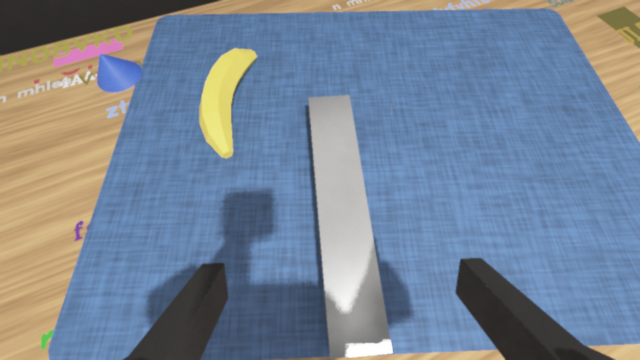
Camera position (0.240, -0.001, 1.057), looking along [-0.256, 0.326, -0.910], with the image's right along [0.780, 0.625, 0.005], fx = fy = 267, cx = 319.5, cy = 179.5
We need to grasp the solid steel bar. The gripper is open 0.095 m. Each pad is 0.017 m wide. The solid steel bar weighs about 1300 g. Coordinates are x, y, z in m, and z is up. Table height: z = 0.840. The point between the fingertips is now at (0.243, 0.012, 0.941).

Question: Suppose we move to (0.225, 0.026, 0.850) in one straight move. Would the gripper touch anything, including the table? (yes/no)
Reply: no

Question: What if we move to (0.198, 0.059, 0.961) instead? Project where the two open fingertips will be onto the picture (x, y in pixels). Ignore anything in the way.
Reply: (220, 119) and (435, 116)

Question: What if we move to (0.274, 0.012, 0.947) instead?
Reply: (280, 337) and (543, 331)
